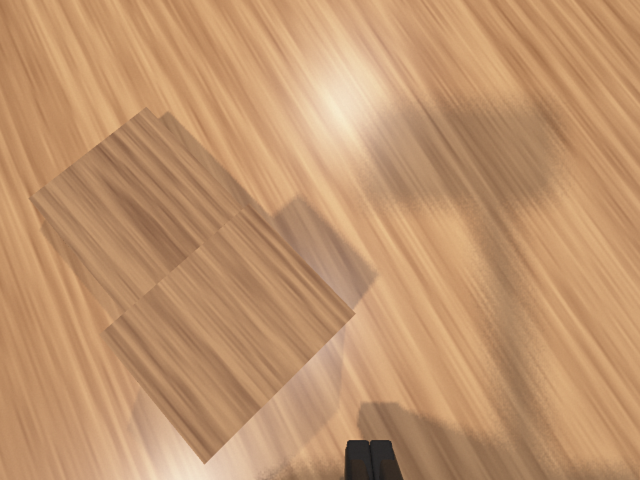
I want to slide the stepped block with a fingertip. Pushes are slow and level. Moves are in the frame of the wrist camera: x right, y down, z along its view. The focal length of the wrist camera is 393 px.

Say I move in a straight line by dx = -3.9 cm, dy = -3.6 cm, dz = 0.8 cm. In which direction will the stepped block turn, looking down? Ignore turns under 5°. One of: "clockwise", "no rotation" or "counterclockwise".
no rotation
